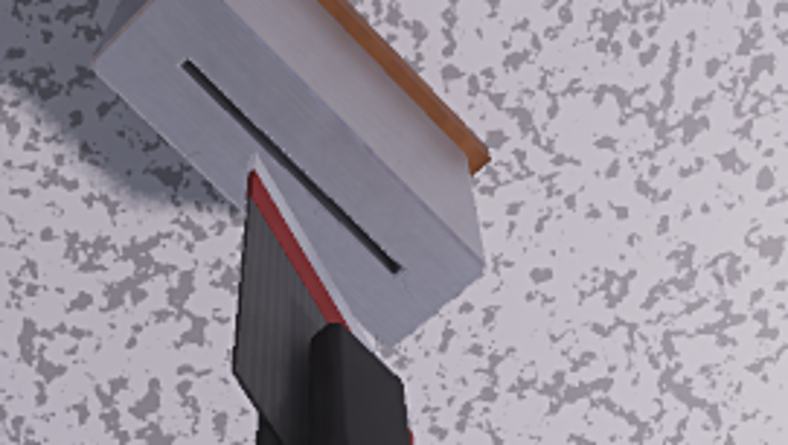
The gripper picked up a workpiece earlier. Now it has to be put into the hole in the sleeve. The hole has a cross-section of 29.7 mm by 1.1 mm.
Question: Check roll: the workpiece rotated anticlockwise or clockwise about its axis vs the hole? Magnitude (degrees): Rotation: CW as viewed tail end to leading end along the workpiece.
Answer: Clockwise, 15°
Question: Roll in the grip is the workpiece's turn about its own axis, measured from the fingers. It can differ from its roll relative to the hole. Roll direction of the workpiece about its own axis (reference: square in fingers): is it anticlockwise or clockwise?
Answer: Clockwise
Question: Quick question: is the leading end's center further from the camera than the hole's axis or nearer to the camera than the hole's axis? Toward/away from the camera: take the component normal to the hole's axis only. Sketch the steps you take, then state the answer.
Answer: Leading end at (334, 289), hole at (294, 171)
Gap along the axis ≈ 15.6 mm
Pushed straight in, it lands at (335, 219)
Its miss has a component of 45.9 px further from the camera
Scale that way ≈ 9.58 px/mm
Offset = 45.9 / 9.58 = 4.8 mm
Final answer: Further
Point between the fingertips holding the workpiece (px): (330, 374)
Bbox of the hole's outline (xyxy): [181, 61, 400, 274]
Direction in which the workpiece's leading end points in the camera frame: [0.03, -0.49, 0.87]
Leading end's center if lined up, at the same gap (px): (288, 237)
